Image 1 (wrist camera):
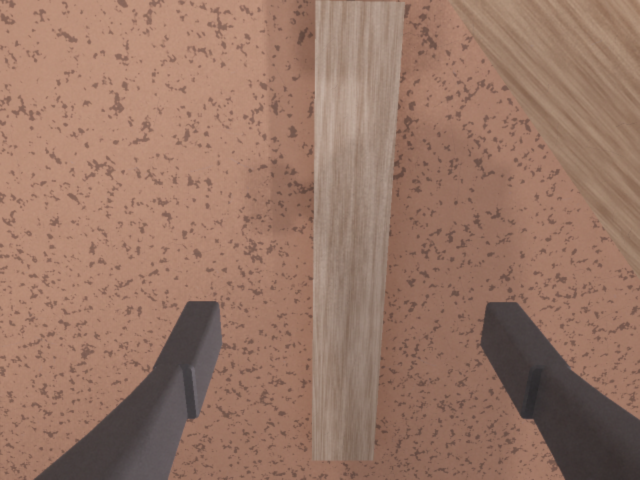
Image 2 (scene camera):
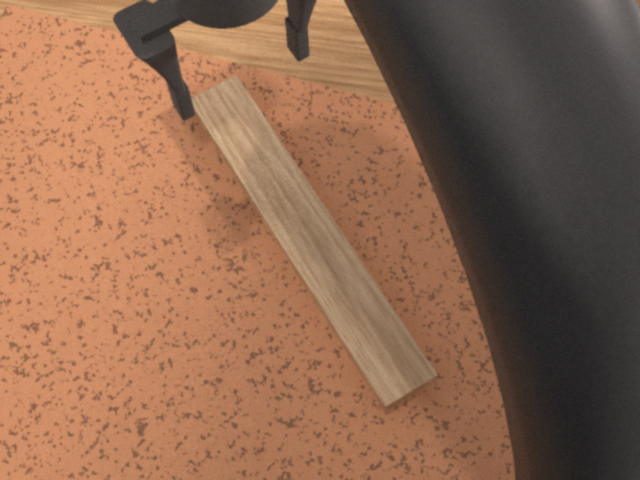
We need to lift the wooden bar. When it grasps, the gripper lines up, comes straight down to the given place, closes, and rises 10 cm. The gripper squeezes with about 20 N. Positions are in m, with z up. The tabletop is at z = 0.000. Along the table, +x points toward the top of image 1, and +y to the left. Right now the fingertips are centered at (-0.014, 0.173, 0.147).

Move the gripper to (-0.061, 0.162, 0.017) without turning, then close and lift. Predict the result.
The fingers miss it, and close on air.
